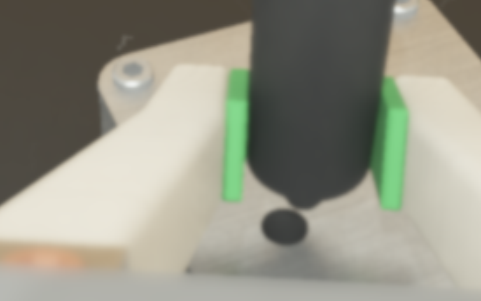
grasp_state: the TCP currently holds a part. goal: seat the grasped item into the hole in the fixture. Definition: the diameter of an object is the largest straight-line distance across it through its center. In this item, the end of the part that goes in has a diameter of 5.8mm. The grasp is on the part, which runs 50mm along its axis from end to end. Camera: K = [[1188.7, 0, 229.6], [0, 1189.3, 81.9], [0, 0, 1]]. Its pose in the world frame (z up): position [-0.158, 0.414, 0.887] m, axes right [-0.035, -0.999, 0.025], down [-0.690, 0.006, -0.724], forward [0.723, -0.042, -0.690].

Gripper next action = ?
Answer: Shift the part 2.1 mm left and 1.0 mm to the near side. Then slide it straight in.
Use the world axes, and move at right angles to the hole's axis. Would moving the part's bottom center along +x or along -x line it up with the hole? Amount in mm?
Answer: 0.7 mm -x
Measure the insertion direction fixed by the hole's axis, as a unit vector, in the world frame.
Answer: [0.00, 0.00, -1.00]
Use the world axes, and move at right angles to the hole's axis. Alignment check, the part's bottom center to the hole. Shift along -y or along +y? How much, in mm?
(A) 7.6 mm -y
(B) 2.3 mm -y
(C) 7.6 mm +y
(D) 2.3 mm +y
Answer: D
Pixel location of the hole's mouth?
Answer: x=284, y=226
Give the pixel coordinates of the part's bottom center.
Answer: x=303, y=197
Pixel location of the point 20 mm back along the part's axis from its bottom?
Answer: x=314, y=89
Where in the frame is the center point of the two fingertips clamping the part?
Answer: x=309, y=116
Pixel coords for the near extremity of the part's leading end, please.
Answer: x=302, y=210
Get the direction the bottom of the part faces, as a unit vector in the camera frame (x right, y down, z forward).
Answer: [-0.03, 0.72, 0.69]
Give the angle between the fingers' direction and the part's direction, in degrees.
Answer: 59.8
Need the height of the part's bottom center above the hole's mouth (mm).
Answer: 5.2
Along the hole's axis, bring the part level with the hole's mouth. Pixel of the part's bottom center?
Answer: x=300, y=222
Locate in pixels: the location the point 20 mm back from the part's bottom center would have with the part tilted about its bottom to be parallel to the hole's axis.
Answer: x=314, y=89
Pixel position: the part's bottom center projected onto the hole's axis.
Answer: x=286, y=201
